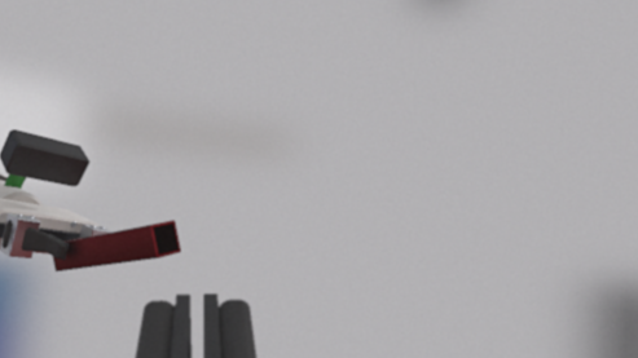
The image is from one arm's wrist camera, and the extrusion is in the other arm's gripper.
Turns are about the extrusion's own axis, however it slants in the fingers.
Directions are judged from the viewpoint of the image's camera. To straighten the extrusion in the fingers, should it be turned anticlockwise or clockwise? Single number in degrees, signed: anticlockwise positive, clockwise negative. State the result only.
-16

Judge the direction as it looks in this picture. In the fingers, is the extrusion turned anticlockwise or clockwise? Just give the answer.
Anticlockwise
